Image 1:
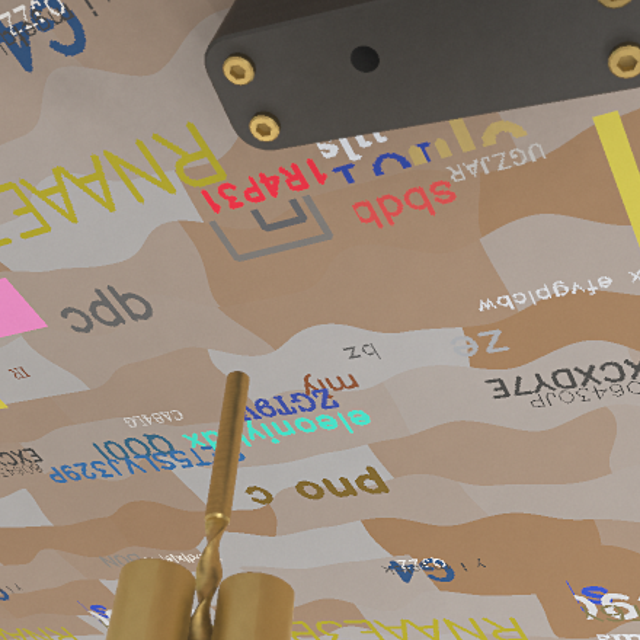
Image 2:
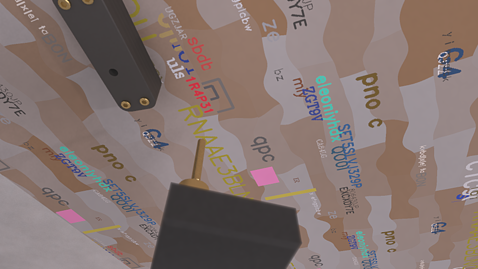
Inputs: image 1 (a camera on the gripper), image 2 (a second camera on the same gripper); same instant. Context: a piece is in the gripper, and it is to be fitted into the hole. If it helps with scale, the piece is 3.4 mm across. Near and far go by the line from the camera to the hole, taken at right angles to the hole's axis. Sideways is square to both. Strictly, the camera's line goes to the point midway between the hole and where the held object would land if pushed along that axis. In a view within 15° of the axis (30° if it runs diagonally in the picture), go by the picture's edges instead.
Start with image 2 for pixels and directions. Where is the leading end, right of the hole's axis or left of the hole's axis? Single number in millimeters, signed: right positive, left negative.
43.1
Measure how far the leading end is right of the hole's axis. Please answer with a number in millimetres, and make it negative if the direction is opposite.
43.1
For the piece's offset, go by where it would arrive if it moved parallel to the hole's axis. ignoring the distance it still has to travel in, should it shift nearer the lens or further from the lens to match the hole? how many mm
nearer the lens, 1.9 mm
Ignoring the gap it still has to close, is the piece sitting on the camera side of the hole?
No
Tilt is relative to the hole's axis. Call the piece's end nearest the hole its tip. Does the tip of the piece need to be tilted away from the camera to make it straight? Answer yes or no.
no
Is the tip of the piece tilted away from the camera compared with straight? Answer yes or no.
yes
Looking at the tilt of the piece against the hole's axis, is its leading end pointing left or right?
right
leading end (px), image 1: [238, 376]
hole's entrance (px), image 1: [364, 59]
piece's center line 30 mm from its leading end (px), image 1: [212, 554]
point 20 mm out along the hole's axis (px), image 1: [329, 149]
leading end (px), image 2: [201, 141]
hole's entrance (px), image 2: [113, 72]
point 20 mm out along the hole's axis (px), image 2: [98, 102]
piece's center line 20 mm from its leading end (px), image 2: [196, 173]
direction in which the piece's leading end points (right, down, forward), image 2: [0.00, -0.58, 0.81]
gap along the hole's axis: 23.0 mm
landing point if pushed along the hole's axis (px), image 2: [207, 105]
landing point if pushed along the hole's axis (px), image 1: [279, 273]
